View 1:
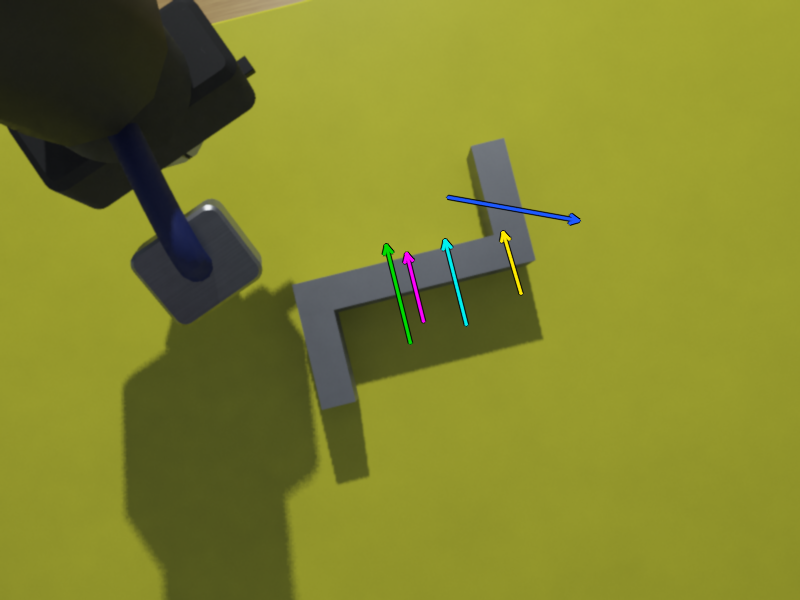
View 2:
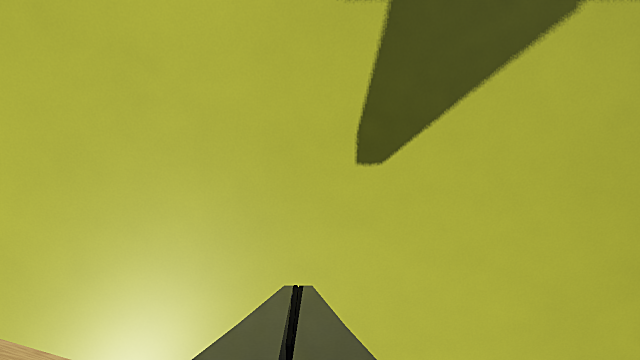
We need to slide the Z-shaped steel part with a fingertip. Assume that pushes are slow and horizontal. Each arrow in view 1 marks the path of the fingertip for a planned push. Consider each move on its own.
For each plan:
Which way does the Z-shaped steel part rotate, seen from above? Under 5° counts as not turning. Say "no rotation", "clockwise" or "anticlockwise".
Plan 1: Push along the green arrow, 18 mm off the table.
clockwise
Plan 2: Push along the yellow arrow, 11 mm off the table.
anticlockwise
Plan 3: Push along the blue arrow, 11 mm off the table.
clockwise
